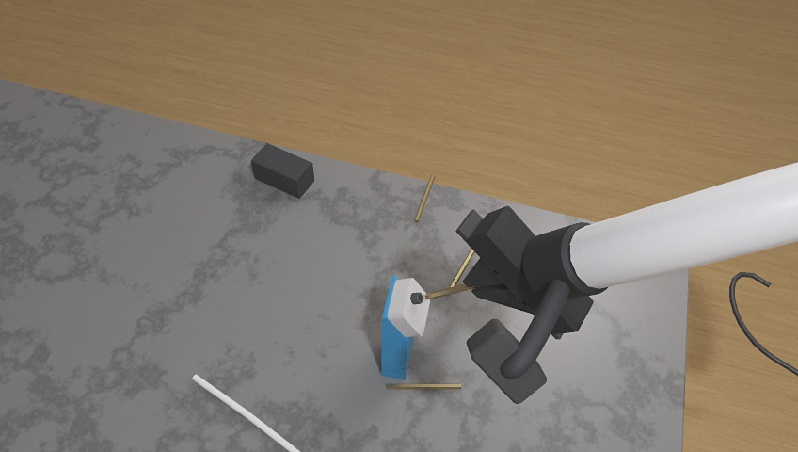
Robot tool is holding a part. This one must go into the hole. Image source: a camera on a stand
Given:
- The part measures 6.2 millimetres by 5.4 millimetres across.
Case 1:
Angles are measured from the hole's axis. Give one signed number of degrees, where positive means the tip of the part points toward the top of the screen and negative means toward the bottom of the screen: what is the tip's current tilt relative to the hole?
-4

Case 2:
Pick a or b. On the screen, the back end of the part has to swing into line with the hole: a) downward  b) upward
a

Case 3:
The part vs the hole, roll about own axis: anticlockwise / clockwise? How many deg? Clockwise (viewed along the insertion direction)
Hard to tell from this view: probably between 54 degrees clockwise and 15 degrees anticlockwise. I'd look again from closer, or from another side.

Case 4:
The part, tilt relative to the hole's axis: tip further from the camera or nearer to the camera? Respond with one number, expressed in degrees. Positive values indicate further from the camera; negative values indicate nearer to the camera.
28

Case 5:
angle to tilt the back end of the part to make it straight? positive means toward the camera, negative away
-28°
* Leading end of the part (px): (427, 296)
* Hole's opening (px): (420, 297)
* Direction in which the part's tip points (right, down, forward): [-0.50, 0.22, 0.84]
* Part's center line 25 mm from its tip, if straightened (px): (451, 293)
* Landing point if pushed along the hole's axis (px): (420, 297)
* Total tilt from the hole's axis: 29 degrees
